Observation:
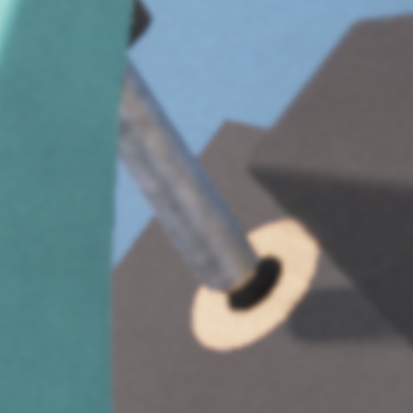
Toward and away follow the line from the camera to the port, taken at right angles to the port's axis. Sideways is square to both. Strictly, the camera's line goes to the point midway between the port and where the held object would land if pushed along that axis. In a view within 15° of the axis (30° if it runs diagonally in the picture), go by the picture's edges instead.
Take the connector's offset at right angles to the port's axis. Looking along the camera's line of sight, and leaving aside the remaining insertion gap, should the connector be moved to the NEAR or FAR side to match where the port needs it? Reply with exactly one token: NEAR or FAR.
FAR
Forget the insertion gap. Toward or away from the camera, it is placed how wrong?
Too much toward the camera
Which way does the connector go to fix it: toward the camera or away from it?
Away from the camera, 3 mm.
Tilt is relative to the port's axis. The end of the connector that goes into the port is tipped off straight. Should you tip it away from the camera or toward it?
away
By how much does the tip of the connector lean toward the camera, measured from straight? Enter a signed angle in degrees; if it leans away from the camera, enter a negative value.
13°
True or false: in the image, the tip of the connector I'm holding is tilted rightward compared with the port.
False
